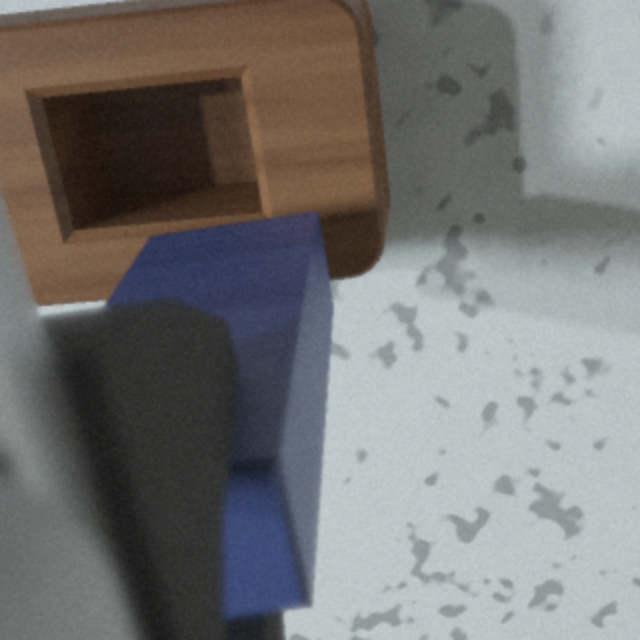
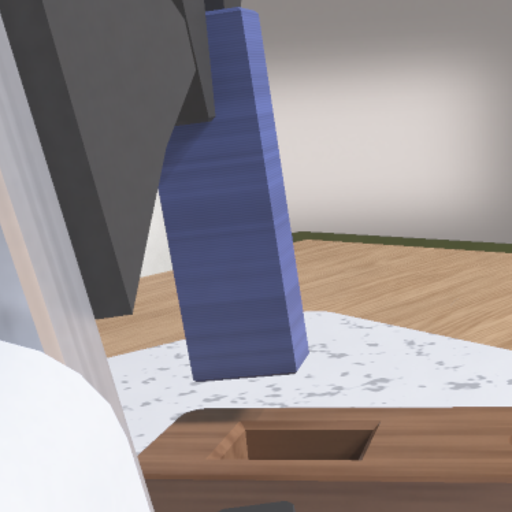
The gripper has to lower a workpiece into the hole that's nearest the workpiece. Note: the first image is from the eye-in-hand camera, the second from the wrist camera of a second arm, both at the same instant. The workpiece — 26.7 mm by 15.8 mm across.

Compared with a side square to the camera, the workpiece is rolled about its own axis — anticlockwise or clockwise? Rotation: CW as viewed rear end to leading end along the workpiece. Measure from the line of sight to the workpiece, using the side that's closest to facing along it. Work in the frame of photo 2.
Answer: clockwise
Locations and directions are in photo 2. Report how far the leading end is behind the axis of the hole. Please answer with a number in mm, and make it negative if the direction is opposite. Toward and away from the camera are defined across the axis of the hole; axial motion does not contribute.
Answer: 19.9
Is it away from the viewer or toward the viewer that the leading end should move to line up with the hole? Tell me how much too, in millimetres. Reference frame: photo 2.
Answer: 19.9 mm toward
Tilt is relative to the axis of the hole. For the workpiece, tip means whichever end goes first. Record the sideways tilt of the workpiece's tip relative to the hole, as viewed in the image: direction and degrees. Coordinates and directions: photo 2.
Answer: Right, 4°
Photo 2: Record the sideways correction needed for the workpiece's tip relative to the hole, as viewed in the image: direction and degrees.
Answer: Left, 4°
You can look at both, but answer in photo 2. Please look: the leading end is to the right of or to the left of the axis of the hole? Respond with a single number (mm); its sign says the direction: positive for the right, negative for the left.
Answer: -9.1
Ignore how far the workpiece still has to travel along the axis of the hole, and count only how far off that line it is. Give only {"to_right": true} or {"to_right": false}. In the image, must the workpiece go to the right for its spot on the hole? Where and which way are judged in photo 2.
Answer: {"to_right": true}
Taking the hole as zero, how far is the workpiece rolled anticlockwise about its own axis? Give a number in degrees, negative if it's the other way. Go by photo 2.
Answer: 2
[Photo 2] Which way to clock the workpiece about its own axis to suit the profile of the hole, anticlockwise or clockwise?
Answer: clockwise
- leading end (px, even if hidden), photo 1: (244, 270)
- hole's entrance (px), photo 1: (152, 158)
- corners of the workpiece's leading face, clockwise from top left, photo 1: (157, 238), (313, 215), (328, 300), (177, 322)
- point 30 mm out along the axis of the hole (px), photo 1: (103, 207)
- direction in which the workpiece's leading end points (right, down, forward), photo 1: [-0.02, -0.45, 0.89]
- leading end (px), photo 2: (253, 369)
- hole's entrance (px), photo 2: (296, 439)
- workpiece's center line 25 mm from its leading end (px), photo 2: (237, 274)
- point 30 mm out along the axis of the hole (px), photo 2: (285, 317)
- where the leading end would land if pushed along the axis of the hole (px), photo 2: (257, 416)
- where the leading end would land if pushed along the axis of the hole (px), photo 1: (255, 246)
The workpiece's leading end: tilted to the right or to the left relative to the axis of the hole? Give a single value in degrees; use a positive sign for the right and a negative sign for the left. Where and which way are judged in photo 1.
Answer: -3
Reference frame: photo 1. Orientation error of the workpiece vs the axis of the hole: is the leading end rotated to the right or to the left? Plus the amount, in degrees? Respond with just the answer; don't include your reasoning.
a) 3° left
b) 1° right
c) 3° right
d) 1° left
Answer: a
